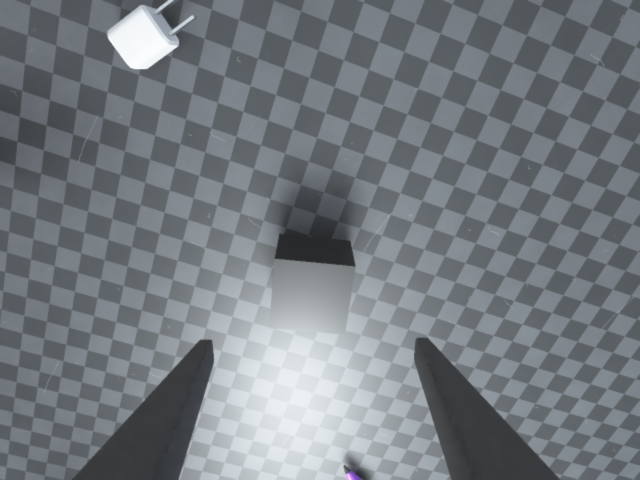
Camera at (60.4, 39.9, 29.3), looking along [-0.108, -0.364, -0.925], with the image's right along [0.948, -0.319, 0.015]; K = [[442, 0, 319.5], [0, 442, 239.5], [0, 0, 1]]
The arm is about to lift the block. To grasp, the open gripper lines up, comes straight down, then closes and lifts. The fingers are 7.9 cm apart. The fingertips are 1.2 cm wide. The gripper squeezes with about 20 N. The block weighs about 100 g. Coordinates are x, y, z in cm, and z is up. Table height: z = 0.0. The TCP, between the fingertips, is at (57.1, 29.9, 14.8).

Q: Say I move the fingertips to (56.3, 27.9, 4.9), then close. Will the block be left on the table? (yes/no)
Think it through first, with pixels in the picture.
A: Open fingertips: (248, 280) and (375, 279)
Their height above the table: 4.9 cm
Way in: clear.
Between the pads: nothing. They close 0.6 cm short of it.
Answer: yes

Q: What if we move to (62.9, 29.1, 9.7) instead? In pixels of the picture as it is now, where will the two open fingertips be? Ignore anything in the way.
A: (352, 266) and (512, 265)

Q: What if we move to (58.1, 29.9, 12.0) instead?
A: (246, 305) and (422, 304)

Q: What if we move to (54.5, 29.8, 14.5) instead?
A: (157, 365) and (352, 364)

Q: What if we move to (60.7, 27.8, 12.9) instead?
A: (318, 338) and (497, 336)

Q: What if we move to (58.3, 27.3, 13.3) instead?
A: (271, 367) and (449, 365)

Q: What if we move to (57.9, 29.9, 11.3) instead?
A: (245, 298) and (415, 297)

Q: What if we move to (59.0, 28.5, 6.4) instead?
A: (285, 270) and (422, 269)

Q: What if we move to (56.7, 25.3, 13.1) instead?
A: (254, 407) and (422, 405)
